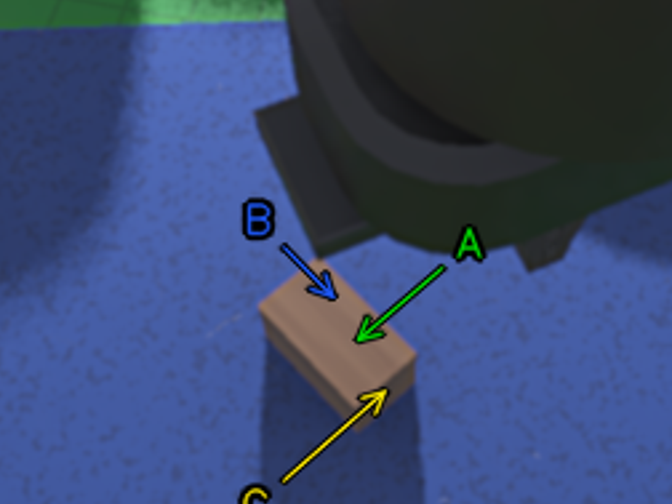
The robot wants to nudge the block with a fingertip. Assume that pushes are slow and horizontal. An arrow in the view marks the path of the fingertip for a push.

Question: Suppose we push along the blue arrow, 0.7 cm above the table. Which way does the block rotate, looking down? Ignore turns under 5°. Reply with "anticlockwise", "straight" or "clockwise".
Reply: clockwise
